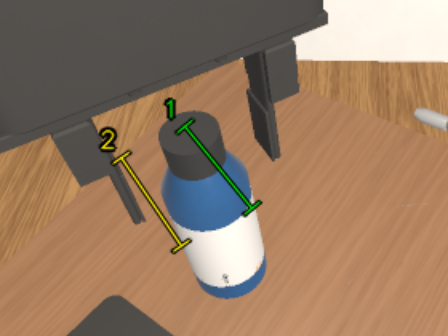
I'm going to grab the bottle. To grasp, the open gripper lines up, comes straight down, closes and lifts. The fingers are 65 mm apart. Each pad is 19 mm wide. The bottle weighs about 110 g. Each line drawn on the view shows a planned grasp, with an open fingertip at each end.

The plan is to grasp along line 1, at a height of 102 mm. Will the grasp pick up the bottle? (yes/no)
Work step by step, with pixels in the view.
Open fingertips: (184, 126) and (251, 208)
Way in: clear.
The fingers overlap it by 19 mm from their tips.
Width at the pads: 29 mm
Once gripped, the pads press on it head-on.
Weight: about 110 g
Center of mass: (216, 218), 5 mm horizontally from the middle of where it's gripped
The pads can hold that.
Answer: yes
